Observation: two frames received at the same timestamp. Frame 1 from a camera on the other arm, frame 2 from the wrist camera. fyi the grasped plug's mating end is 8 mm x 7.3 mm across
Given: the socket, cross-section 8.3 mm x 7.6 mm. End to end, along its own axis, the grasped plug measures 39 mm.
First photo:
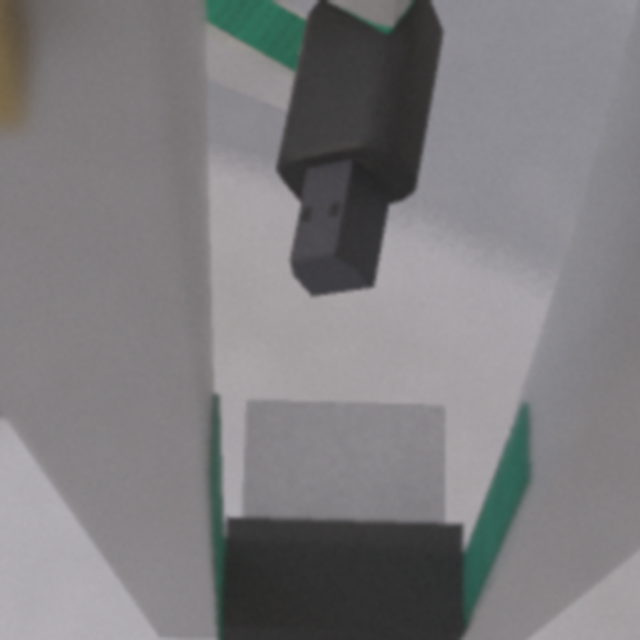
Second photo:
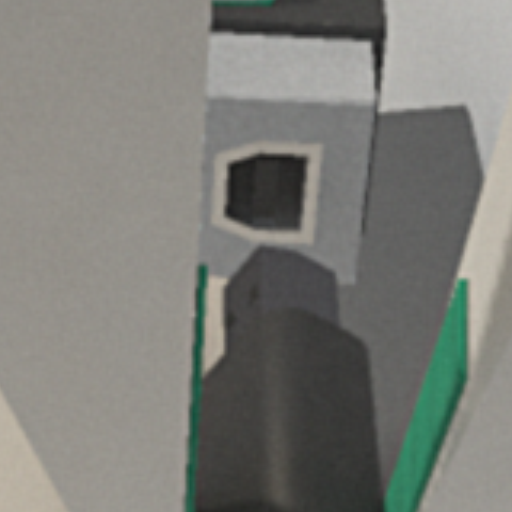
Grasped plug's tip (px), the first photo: (327, 276)
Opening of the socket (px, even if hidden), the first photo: (339, 438)
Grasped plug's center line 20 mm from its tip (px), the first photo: (356, 121)
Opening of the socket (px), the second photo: (265, 192)
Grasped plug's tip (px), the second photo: (275, 282)
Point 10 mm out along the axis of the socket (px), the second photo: (265, 245)
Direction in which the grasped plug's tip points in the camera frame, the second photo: [0.01, -0.75, 0.66]
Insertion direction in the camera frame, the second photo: [0.04, -0.64, 0.77]
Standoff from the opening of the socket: 19 mm
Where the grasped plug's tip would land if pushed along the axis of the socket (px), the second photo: (274, 177)
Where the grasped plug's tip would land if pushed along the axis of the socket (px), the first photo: (323, 440)
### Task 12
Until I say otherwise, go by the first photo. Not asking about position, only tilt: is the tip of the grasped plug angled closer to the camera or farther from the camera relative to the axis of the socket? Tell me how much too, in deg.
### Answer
2.7° closer
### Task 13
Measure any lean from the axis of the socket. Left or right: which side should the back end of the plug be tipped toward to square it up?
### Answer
Left
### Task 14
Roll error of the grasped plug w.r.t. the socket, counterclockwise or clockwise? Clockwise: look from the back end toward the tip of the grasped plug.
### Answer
Clockwise
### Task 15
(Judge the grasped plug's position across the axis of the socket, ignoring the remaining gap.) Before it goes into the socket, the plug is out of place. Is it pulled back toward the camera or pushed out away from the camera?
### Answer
Pushed out
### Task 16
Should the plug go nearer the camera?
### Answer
Yes
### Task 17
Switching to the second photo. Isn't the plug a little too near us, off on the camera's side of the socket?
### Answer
Yes
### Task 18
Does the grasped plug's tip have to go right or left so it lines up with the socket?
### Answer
Left
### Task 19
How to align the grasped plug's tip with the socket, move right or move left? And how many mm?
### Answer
1 mm left
